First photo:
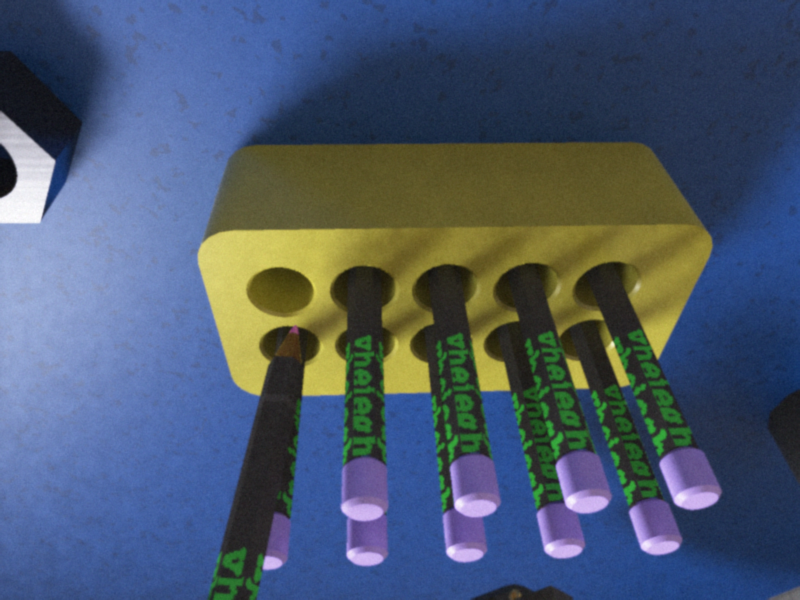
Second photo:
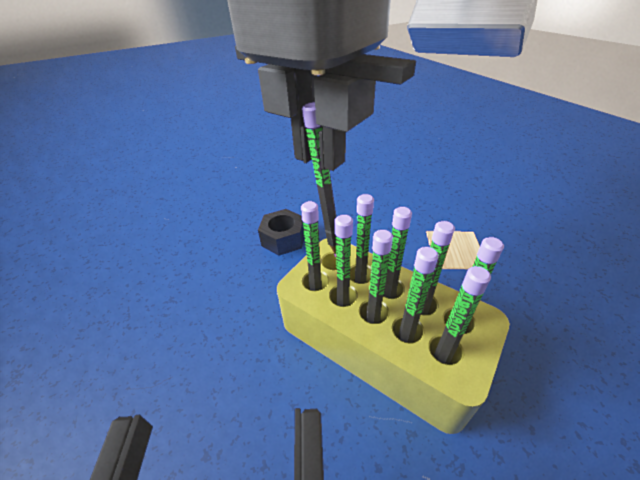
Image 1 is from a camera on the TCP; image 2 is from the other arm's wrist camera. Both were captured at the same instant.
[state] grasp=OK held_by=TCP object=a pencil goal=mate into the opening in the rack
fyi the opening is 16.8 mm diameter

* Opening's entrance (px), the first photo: (281, 293)
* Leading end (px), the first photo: (295, 326)
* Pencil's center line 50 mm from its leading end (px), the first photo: (251, 516)
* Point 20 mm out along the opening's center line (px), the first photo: (273, 350)
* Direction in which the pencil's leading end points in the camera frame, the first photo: [0.06, -0.73, 0.68]
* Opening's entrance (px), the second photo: (333, 260)
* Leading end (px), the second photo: (336, 256)
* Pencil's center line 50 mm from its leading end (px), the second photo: (325, 193)
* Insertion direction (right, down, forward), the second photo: [0.04, 0.74, 0.67]
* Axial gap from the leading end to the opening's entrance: 9 mm
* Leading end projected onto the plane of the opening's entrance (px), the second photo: (336, 265)
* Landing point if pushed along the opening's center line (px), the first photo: (298, 300)
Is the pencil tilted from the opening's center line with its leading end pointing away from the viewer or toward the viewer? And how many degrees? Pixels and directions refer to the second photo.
Toward, 0.9 deg
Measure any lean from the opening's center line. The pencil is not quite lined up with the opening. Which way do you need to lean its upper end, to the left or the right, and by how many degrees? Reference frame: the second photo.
To the right, 6.3°
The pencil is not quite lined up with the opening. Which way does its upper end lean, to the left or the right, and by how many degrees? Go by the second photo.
To the left, 6.3°
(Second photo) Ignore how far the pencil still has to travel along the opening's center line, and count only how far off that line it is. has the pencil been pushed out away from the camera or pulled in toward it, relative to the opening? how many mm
pulled in toward the camera, 5 mm
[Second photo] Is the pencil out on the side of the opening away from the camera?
No
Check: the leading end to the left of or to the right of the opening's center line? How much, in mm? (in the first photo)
Right, 5 mm
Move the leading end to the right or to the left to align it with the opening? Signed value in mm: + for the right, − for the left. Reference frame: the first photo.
-5
